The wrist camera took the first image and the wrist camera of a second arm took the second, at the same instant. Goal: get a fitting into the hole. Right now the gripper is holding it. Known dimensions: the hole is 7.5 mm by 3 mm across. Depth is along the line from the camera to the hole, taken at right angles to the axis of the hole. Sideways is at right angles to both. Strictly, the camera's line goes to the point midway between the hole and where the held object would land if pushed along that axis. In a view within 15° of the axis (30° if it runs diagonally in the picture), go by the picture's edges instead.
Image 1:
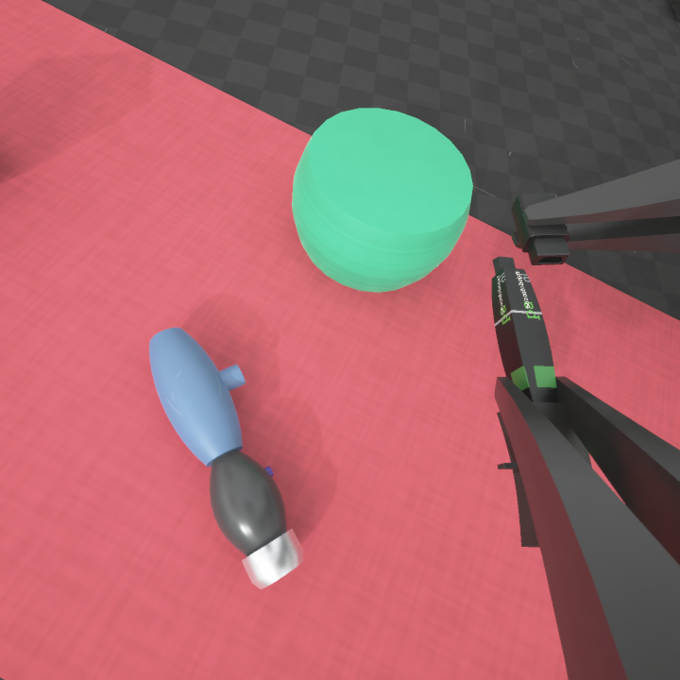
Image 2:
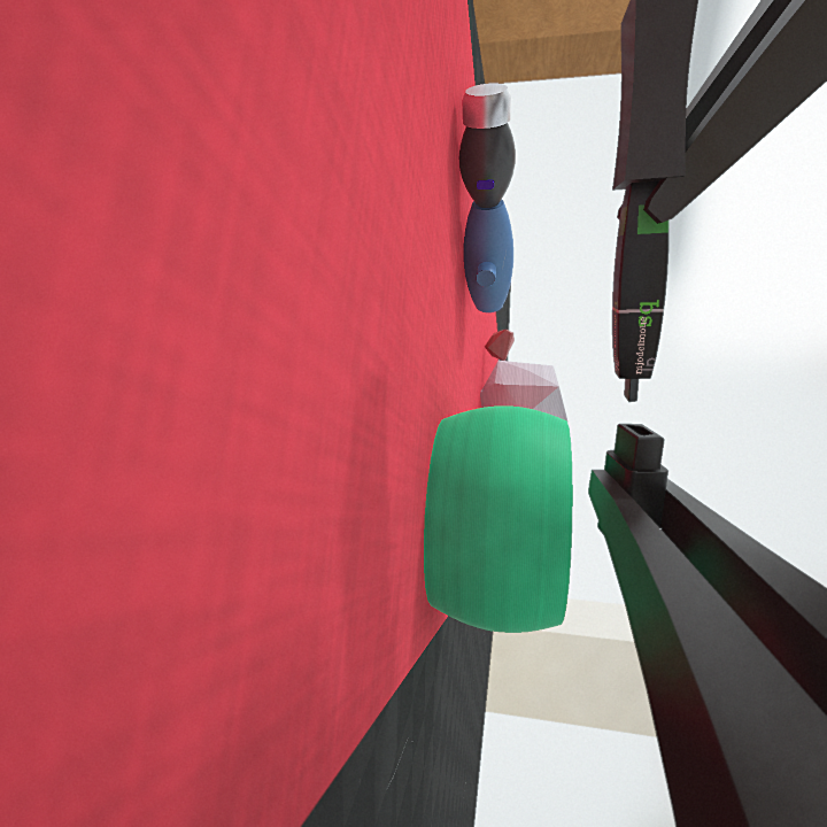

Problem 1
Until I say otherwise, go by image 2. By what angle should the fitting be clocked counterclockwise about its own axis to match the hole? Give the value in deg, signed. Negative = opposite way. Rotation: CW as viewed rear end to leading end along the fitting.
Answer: 13
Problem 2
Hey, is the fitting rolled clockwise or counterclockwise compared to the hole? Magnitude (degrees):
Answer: 13° clockwise
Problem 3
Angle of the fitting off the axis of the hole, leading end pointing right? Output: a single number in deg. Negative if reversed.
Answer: 3
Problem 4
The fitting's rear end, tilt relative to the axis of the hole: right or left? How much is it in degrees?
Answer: 3° left
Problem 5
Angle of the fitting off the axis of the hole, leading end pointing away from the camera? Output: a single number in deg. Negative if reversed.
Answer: 2
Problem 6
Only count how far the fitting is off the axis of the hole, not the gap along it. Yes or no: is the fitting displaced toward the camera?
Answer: No
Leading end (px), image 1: [504, 258]
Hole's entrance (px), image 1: [550, 260]
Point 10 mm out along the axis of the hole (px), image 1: [558, 286]
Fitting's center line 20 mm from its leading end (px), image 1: [517, 318]
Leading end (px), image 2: [630, 398]
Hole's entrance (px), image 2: [640, 429]
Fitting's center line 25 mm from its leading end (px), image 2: [638, 287]
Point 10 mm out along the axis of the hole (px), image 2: [646, 381]
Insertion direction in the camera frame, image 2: [-0.02, 0.97, 0.26]
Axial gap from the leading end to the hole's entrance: 2.6 mm
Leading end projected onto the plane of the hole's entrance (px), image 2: [629, 409]
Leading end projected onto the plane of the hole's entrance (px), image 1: [502, 252]
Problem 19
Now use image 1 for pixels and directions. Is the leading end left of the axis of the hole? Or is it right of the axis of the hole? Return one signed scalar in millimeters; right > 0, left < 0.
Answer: -12.4
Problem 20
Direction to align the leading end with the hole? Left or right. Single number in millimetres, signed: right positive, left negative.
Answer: 12.4
